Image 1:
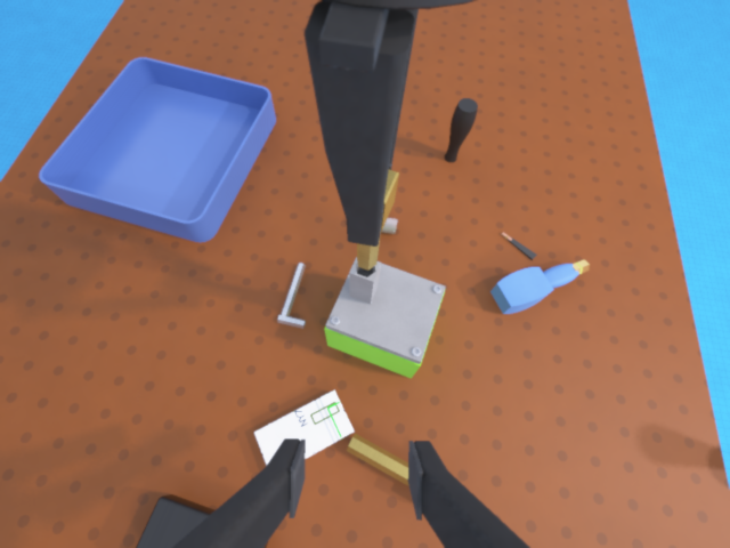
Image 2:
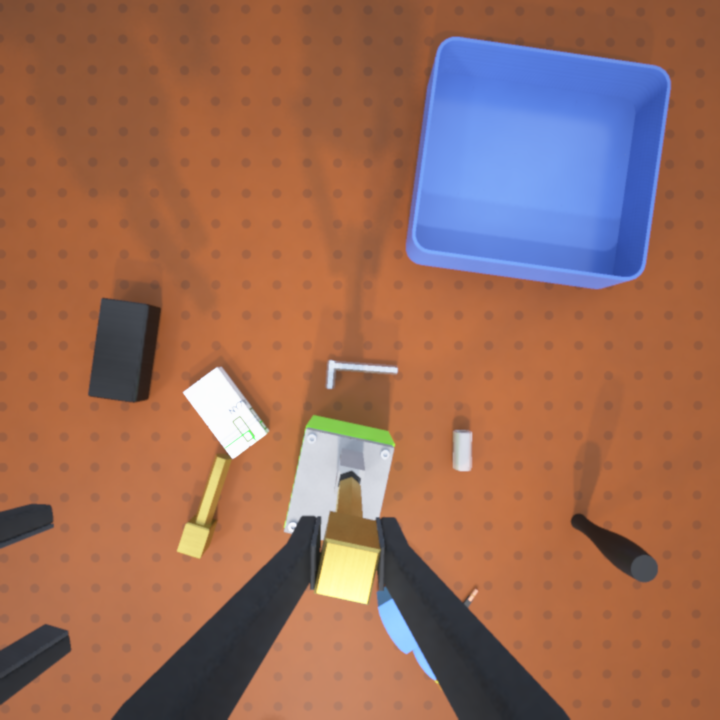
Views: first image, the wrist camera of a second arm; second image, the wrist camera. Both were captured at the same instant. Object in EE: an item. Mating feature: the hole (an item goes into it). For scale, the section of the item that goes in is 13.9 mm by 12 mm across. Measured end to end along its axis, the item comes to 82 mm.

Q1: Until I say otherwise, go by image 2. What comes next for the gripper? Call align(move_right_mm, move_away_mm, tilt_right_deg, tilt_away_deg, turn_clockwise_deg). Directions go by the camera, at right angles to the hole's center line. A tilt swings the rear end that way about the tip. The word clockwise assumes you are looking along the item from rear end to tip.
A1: align(0.1, -0.3, 0, 0, 0)
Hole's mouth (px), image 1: (365, 267)
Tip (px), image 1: (366, 260)
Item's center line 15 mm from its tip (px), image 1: (367, 249)
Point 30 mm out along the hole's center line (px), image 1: (367, 246)
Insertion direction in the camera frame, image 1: [-0.03, 0.42, 0.91]
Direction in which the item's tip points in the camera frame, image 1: [-0.03, 0.42, 0.91]
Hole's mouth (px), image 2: (349, 482)
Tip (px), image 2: (349, 489)
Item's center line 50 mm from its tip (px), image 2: (348, 530)
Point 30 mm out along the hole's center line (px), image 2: (349, 502)
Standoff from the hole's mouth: 10.6 mm
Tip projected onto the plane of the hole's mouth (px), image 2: (349, 482)
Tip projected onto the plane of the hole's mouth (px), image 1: (366, 267)
